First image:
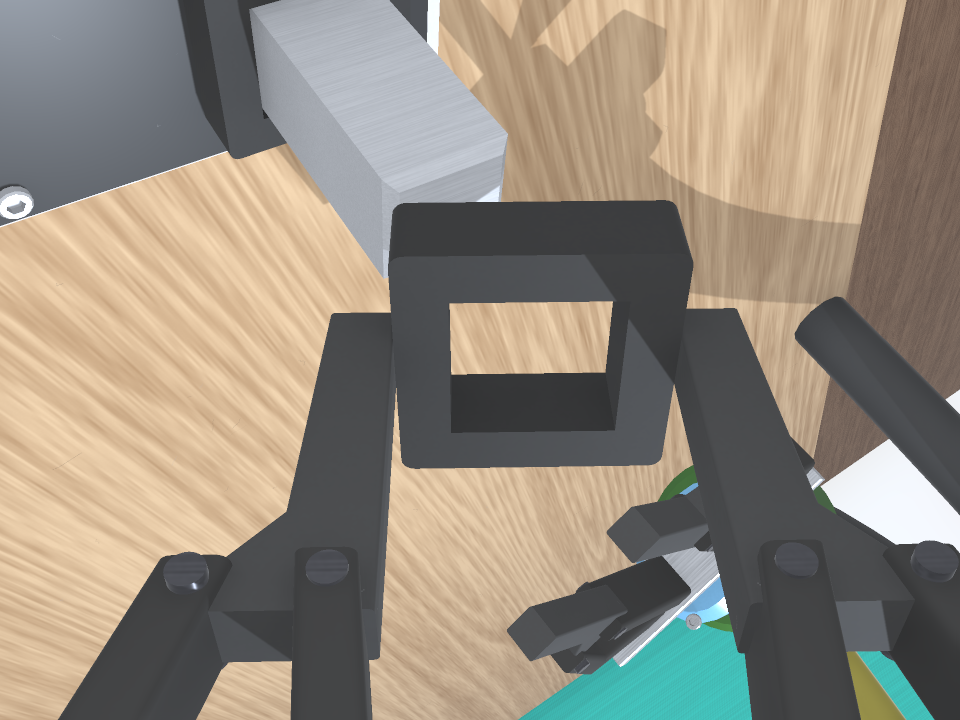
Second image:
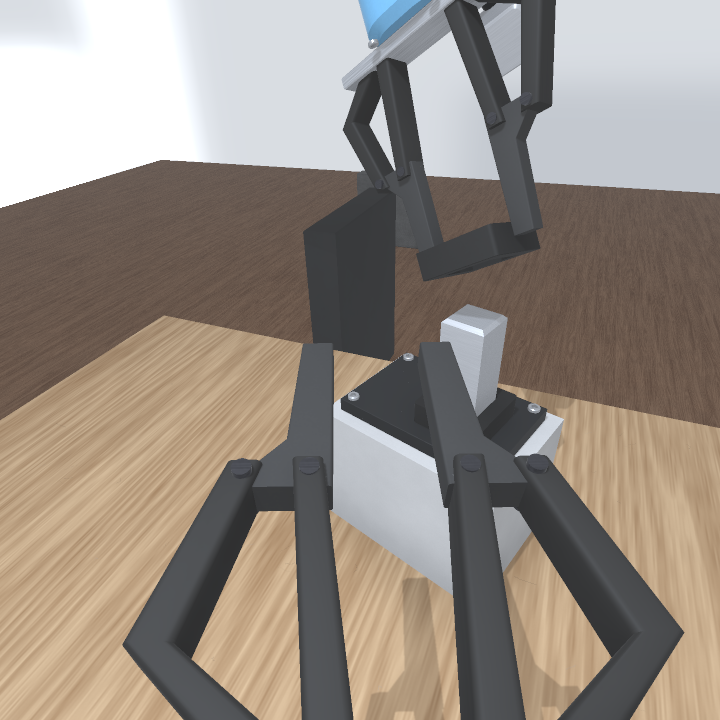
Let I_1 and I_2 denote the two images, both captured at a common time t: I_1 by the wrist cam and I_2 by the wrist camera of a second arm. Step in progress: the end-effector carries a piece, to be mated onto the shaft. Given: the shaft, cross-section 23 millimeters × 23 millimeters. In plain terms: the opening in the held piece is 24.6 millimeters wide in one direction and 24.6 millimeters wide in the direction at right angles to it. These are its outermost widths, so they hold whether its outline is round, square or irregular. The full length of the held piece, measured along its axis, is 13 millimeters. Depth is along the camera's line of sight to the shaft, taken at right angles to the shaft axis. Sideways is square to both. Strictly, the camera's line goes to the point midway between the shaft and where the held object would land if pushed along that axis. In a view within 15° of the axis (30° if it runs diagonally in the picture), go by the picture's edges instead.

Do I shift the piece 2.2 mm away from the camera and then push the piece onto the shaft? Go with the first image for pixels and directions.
Not yet. Tilt the piece's back end 20° right and 26° away from the camera, pivoting on its leading end. Then make that move, and slide it straight on.
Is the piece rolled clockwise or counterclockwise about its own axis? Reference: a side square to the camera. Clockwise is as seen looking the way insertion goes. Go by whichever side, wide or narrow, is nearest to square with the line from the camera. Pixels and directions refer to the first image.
Clockwise
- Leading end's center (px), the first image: (530, 313)
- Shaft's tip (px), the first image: (449, 216)
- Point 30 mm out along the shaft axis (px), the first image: (549, 341)
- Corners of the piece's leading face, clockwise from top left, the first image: (391, 201), (679, 198), (648, 406), (404, 410)
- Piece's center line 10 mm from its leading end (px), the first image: (534, 356)
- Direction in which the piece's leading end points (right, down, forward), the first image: [-0.02, -0.66, 0.75]
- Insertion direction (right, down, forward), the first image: [-0.52, -0.70, 0.49]
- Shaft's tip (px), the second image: (474, 316)
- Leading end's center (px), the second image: (481, 265)
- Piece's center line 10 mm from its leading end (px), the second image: (476, 244)
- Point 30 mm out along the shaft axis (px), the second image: (481, 257)
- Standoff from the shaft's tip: 25.3 mm
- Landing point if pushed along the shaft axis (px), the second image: (476, 314)
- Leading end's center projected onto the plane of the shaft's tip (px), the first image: (447, 207)
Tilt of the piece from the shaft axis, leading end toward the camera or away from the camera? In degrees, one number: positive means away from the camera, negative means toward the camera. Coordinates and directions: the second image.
-26
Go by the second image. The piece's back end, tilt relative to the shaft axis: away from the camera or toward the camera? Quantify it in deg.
Away, 26°
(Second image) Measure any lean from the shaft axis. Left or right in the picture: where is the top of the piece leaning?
Left
